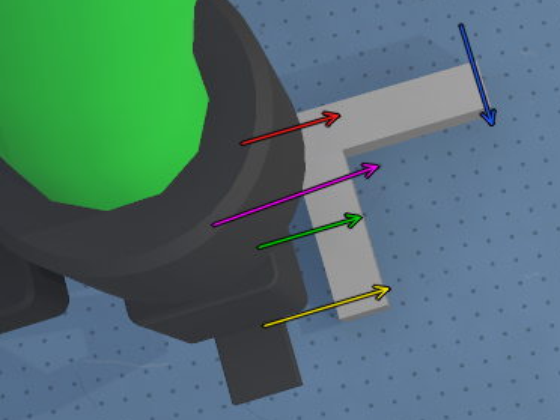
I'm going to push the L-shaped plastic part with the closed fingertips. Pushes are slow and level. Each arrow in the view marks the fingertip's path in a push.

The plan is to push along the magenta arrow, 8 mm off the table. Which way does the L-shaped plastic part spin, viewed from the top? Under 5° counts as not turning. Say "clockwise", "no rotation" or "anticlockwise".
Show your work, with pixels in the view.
The push goes from (213, 225) to (376, 166).
In the view, it goes mostly right.
The center of mass is at (367, 169).
The push's line passes through the center of mass.
Pushing right, through the center of mass, slides it with almost no turn.
Answer: no rotation
